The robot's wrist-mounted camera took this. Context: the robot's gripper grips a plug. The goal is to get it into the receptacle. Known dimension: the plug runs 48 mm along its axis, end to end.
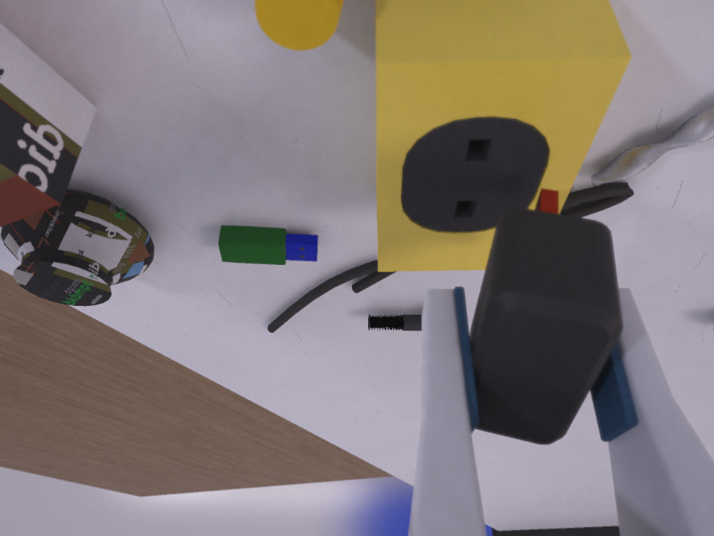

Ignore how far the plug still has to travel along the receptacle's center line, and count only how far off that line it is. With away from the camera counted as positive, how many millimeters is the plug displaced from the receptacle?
14.7 mm
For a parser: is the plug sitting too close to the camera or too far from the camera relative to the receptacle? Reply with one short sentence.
It is too far from the camera.
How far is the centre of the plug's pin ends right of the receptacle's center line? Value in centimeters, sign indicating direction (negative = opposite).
1.32
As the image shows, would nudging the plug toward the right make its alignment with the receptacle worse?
Yes
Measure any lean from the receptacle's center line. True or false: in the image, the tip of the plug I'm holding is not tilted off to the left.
True
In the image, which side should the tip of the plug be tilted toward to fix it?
Left
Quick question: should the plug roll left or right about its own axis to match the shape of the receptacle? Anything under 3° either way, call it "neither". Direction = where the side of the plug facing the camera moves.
neither
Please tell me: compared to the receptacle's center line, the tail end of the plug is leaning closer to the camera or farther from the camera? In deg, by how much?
Closer, 19.0°
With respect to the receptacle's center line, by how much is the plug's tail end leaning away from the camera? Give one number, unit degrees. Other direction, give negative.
-19.0
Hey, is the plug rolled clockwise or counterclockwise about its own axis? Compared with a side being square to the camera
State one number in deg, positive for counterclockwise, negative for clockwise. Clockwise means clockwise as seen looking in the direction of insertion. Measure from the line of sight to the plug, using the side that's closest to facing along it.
-11.8
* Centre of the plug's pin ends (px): (535, 234)
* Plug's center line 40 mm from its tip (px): (530, 354)
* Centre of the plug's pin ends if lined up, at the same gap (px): (475, 210)
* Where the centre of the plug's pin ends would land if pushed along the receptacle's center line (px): (529, 207)
